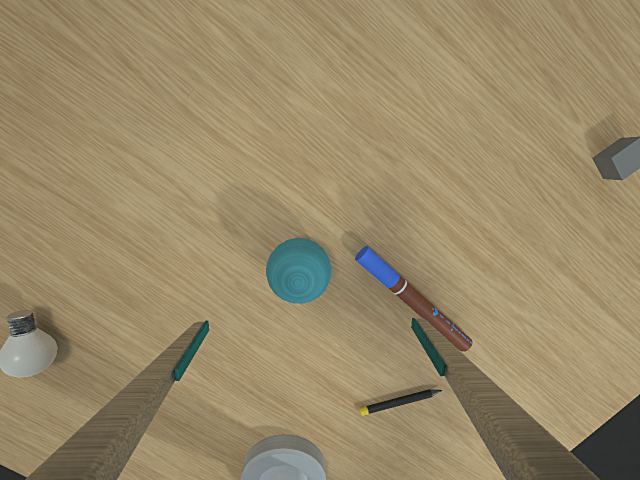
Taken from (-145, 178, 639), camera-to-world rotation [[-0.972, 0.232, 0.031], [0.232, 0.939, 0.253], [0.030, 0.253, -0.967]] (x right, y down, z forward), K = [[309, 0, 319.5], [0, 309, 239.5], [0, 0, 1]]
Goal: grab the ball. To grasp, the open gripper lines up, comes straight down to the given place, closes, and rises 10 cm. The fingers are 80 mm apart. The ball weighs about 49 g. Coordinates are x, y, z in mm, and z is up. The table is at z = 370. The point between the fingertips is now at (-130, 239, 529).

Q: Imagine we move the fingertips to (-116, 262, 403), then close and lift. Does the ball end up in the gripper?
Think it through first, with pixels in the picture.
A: Open fingertips: (250, 272) and (349, 272)
Their height above the table: 33 mm
Way in: clear.
The fingers overlap it by 21 mm from their tips.
Width at the pads: 51 mm
Once gripped, the pads press on it about 10° from head-on.
Weight: about 49 g
Center of mass: (299, 270), 1 mm horizontally from the middle of where it's gripped
The pads can hold that.
Answer: Yes

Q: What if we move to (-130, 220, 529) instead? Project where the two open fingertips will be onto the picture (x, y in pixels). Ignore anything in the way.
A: (192, 281) and (403, 279)

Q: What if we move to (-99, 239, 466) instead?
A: (191, 281) and (326, 280)

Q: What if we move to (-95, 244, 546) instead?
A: (98, 386) and (331, 381)

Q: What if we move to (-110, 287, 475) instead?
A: (229, 355) and (362, 353)
